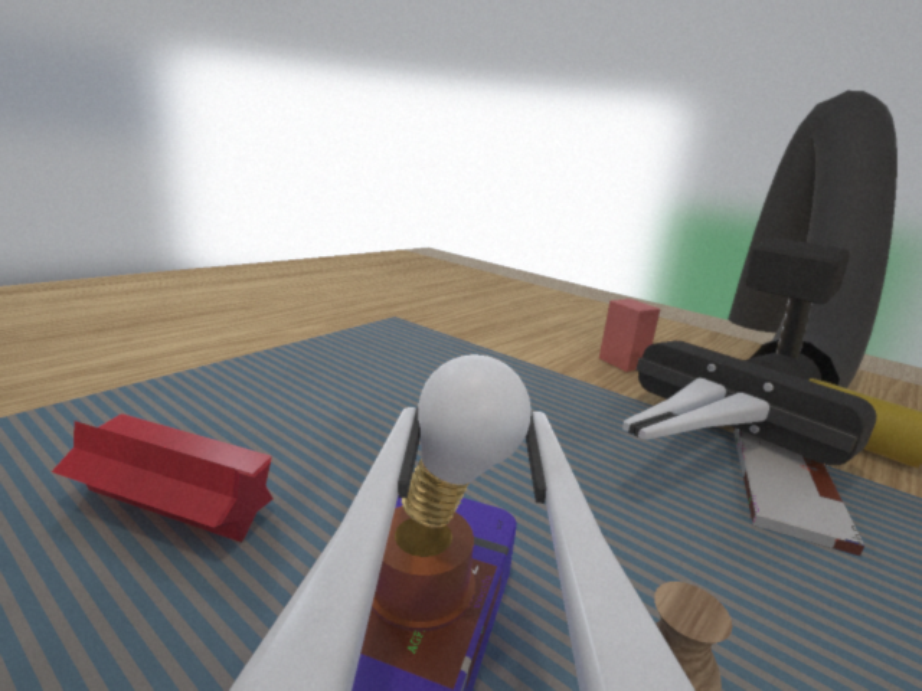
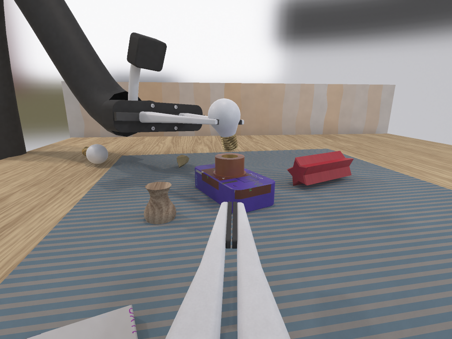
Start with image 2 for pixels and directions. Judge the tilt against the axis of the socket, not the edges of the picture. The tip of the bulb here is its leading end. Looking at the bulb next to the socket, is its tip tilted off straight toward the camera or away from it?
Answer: Its tip is tilted off away from the camera.
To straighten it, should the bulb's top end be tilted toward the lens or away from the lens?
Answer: Away from the lens, 16 degrees.
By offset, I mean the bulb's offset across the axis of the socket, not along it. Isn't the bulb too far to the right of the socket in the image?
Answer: Yes
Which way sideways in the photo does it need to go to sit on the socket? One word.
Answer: left
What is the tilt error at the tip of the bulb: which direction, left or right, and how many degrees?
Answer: Right, 10°
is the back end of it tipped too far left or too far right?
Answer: left
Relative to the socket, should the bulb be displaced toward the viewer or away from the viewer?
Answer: Away from the viewer
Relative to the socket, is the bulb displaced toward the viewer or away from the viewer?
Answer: Toward the viewer
